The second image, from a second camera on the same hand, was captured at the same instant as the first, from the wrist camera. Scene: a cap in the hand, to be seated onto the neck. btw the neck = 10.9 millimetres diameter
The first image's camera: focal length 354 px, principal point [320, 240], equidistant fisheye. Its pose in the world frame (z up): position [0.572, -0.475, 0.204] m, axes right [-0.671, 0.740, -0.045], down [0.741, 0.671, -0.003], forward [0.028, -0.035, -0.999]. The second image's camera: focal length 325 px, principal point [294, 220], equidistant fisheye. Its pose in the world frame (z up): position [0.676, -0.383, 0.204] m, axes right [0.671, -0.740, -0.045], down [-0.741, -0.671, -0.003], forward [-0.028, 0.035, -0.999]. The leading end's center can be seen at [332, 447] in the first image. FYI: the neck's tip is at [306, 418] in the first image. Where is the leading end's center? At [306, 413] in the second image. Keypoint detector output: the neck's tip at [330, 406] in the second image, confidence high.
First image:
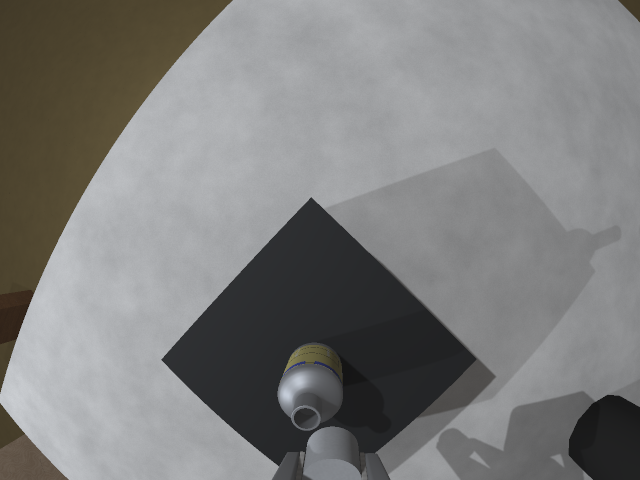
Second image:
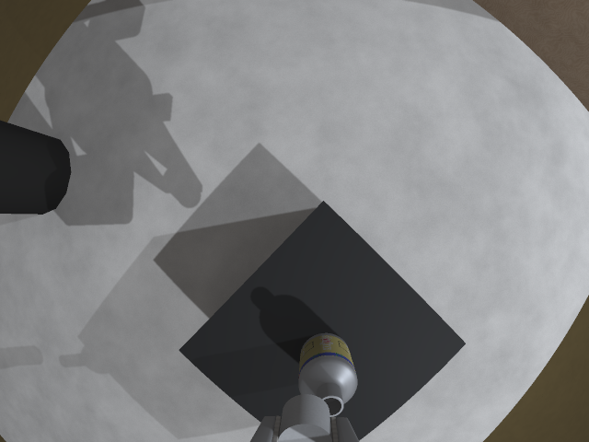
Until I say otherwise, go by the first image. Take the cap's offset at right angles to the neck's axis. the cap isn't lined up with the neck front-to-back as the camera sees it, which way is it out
back, away from the camera
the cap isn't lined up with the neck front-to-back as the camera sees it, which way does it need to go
forward, toward the camera
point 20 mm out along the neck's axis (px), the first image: [300, 447]
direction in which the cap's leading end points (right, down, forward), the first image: [0.04, 0.00, 1.00]
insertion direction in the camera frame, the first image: [0.04, 0.00, 1.00]
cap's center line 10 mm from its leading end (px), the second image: [305, 428]
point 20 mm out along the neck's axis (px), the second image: [333, 435]
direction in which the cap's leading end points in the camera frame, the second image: [0.04, 0.00, 1.00]
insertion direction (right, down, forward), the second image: [0.04, 0.00, 1.00]
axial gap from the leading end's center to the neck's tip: 11.9 mm
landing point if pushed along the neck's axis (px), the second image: [306, 397]
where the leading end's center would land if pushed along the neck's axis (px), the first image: [332, 430]
